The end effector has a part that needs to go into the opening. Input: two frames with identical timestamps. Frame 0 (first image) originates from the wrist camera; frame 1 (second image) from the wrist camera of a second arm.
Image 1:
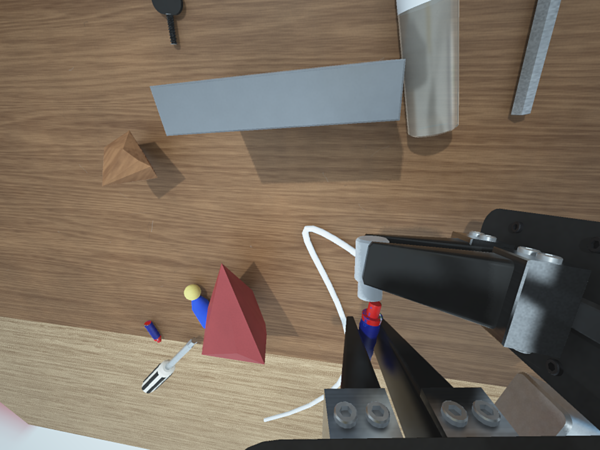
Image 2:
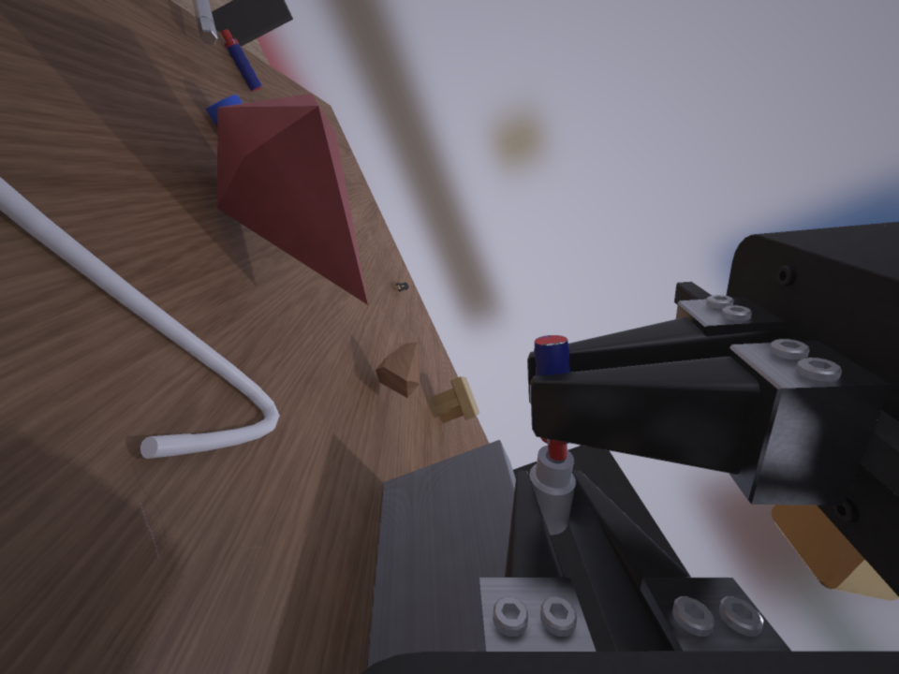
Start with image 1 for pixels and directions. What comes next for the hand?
Swing the part's back end 10° right and 6° closer to the camera, pivoting on its tip. Shift the part 2 mm left and 1 mm closer to the camera. Then slide it straight in.
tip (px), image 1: (375, 302)
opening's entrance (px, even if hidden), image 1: (369, 296)
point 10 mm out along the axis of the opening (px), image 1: (368, 319)
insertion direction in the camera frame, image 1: [0.00, -0.99, -0.15]
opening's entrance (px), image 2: (555, 456)
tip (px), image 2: (558, 455)
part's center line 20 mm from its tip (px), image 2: (553, 386)
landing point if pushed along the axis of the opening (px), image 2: (556, 463)
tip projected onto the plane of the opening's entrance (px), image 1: (375, 296)
